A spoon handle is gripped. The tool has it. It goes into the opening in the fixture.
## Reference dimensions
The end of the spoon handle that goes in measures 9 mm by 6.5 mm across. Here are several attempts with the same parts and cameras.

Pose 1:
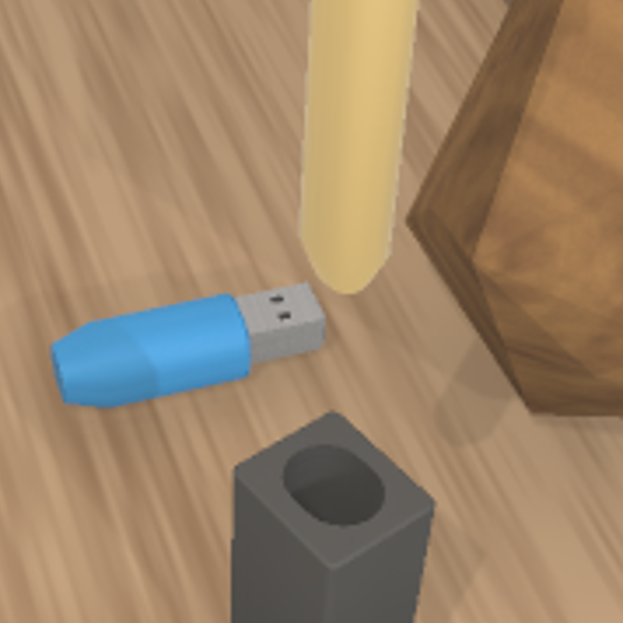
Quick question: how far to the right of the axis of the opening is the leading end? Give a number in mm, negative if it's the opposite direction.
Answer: -1.1
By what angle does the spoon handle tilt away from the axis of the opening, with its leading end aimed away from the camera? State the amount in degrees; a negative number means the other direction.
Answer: 0
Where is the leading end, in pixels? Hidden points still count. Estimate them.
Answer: [341, 274]
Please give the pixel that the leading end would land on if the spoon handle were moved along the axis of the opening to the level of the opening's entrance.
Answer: [324, 474]

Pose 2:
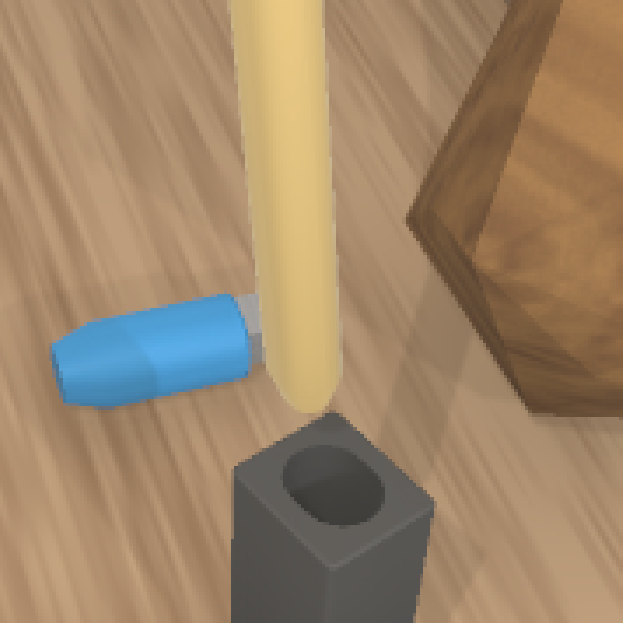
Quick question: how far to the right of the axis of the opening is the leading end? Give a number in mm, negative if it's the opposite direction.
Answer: -3.6
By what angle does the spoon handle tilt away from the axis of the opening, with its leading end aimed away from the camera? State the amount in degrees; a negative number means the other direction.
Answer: -7
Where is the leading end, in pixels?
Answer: [306, 397]
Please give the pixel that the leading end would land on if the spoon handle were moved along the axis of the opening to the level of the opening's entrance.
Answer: [302, 451]

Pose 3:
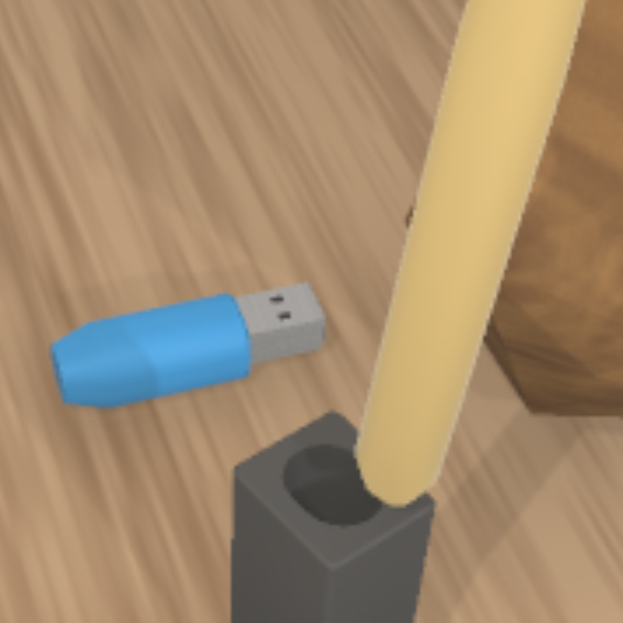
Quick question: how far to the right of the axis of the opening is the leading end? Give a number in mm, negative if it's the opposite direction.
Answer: +5.8
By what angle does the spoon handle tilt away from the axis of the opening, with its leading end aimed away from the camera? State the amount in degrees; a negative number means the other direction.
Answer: -1
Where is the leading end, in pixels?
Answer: [389, 487]
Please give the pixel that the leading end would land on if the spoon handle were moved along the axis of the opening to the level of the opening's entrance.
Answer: [387, 506]

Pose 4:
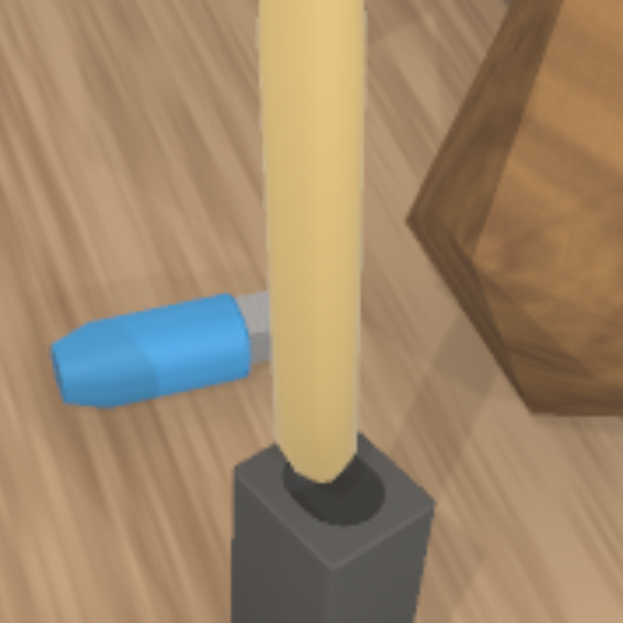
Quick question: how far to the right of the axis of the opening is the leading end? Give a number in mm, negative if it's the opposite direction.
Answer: -2.0
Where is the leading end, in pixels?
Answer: [316, 465]
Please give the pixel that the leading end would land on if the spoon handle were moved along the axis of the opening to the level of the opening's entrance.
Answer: [316, 467]

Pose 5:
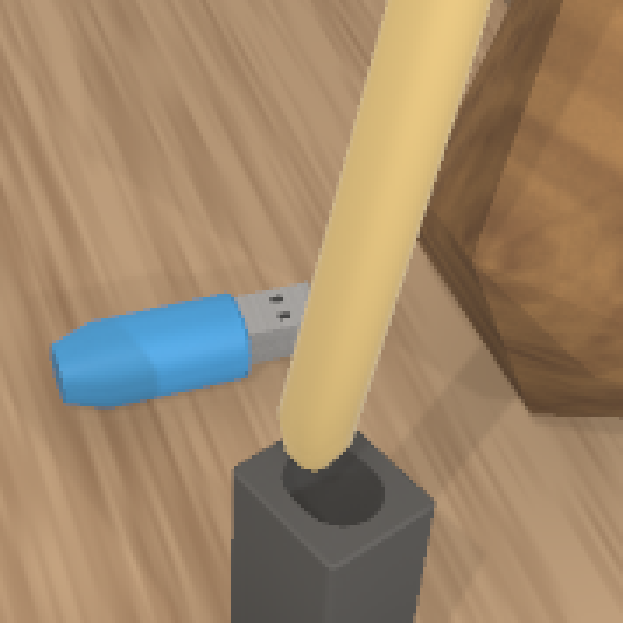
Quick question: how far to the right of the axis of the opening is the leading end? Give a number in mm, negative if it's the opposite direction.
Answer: -3.1
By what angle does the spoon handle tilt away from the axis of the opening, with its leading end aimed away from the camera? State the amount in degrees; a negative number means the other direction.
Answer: -8
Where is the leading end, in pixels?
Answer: [306, 453]
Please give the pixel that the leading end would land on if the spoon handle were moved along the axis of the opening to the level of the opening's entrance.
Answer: [306, 456]

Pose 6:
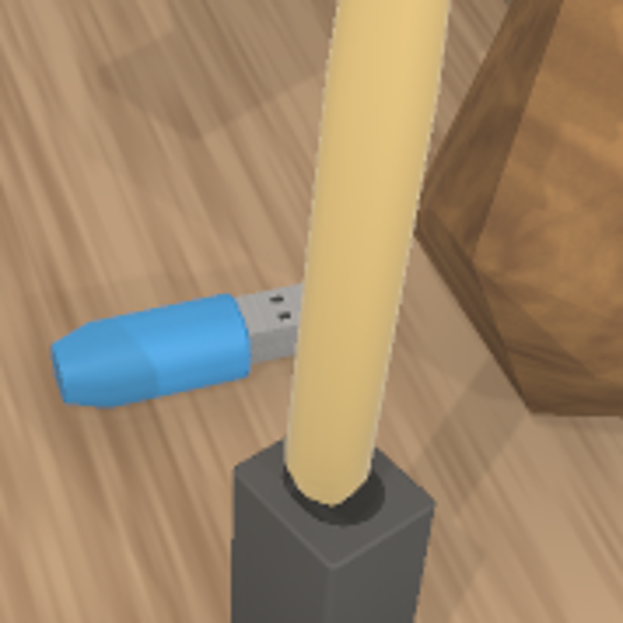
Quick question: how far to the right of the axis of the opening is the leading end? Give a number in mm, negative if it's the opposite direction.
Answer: -1.1
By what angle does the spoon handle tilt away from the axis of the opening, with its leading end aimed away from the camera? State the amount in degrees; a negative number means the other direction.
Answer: +1
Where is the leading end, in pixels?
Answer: [323, 487]
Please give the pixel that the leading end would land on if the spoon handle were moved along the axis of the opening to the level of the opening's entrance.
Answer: [322, 491]

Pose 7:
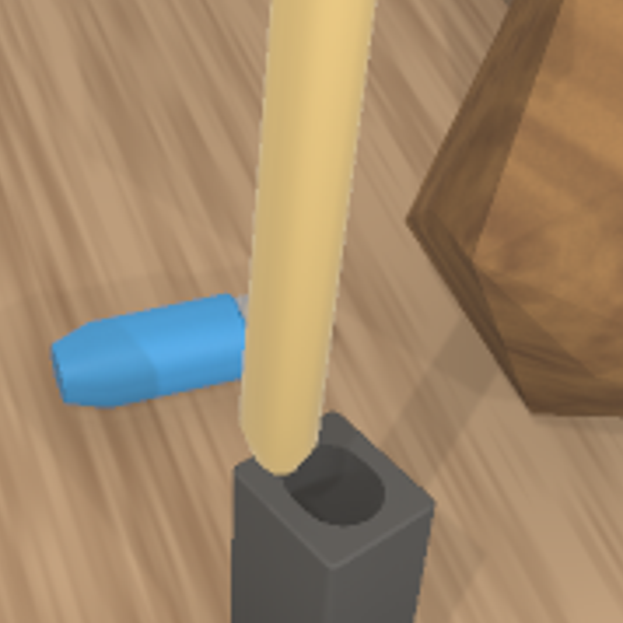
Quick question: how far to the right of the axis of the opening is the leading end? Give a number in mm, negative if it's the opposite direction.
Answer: -6.2
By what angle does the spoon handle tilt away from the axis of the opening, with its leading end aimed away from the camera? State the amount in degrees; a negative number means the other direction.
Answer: -4
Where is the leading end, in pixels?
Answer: [275, 456]
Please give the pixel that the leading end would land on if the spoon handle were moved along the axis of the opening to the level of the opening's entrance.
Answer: [274, 486]
